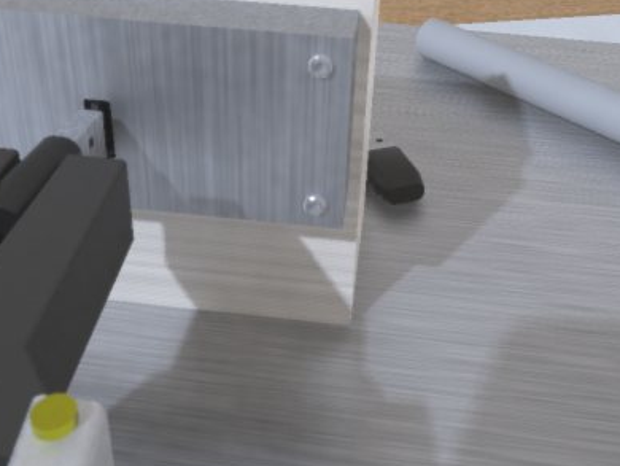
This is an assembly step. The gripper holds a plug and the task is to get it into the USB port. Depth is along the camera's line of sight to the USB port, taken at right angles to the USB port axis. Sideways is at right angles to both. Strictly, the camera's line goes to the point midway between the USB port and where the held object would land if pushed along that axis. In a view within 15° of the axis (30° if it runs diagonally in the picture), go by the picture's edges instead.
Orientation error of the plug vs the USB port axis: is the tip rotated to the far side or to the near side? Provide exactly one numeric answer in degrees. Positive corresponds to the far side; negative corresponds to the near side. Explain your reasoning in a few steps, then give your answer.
If it were straight, the plug would be seen about 38° from end-on
It's seen about 38° from end-on
Its rear end leans 38 - 38 = 0°
Answer: 0
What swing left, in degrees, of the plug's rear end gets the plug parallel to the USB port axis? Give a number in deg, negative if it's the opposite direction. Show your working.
Tip at [93, 138]
10 mm back along its center line: [69, 166]
If it were straight, that would be at [72, 168]
The difference has a component of 3.1 px left
At about 5.94 px/mm, that's 3.1 / 5.94 = 0.5 mm
Its rear end leans asin(0.5 / 10) = 3° that way, so its tip points right
Answer: -3
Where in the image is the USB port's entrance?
[99, 129]
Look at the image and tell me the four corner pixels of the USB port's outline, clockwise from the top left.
[82, 98], [109, 101], [116, 158], [90, 156]
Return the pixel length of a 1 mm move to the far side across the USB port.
4.3
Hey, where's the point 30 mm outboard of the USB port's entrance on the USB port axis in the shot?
[29, 226]
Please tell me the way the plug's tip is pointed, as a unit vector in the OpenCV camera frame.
[0.14, -0.44, 0.89]
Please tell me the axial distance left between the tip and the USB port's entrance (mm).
3.5 mm
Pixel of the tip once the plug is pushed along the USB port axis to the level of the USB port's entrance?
[100, 129]
